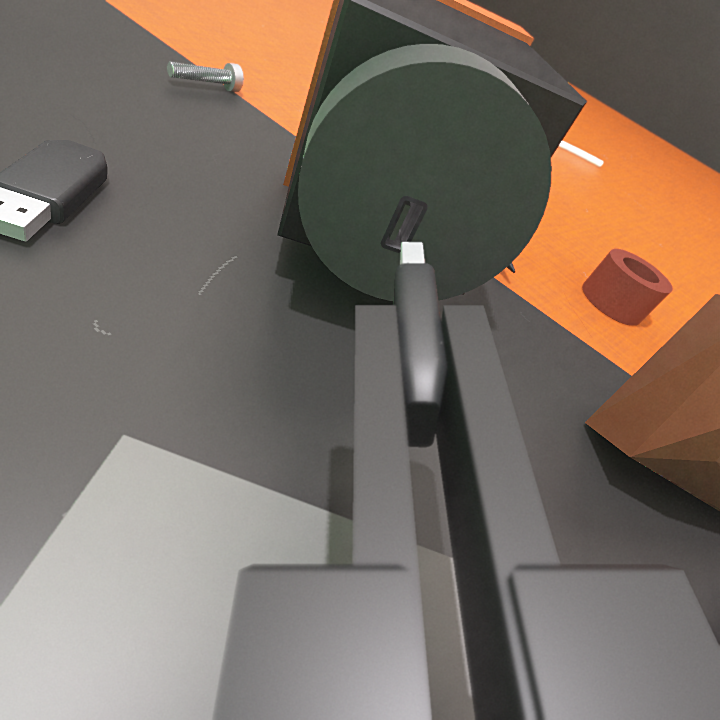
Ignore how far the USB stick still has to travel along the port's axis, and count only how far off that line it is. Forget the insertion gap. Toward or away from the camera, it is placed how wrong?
Too far away from the camera
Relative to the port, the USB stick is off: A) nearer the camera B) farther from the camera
B
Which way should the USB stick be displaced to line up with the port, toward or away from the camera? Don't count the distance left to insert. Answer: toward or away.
toward
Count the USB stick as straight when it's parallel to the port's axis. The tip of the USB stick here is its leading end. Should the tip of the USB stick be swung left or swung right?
It should be swung left.
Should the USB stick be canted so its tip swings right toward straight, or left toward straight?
Left
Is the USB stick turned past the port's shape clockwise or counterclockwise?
counterclockwise
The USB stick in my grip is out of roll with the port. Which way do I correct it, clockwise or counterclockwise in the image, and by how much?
Clockwise, by 20°.
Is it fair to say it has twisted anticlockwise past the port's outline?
Yes
